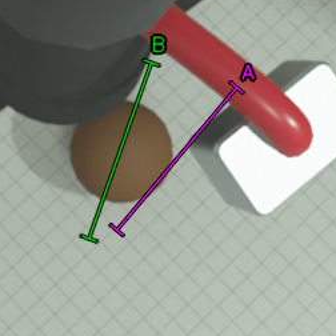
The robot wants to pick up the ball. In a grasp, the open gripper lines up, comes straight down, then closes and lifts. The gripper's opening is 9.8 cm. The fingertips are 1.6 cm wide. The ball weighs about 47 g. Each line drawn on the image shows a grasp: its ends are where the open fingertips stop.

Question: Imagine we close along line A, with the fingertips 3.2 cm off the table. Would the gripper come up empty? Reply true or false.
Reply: true
